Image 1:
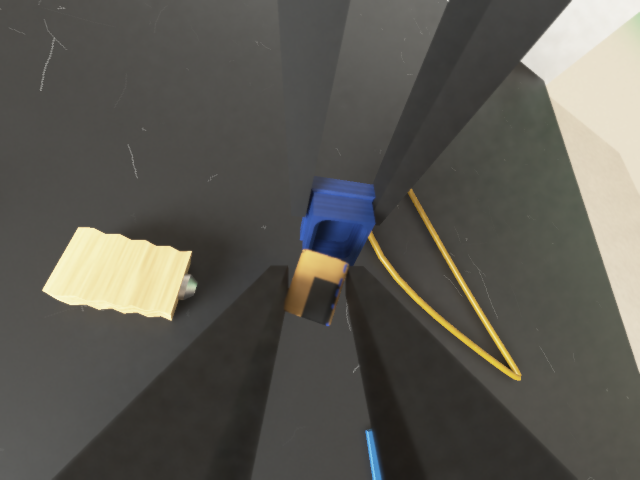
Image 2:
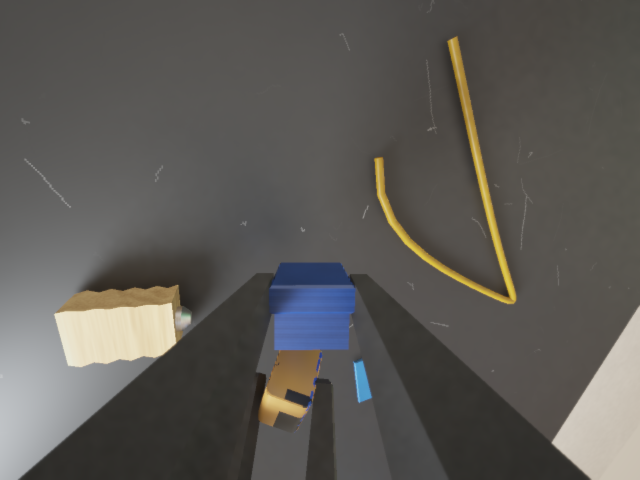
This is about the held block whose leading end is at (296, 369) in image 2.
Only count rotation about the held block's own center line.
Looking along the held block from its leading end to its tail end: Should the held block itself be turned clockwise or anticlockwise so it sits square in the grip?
Anticlockwise

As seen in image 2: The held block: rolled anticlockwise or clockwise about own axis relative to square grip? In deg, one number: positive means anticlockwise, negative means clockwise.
-4

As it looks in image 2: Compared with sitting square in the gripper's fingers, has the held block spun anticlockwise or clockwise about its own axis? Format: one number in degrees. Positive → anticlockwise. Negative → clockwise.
-4

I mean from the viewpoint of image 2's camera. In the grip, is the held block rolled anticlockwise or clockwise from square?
Clockwise
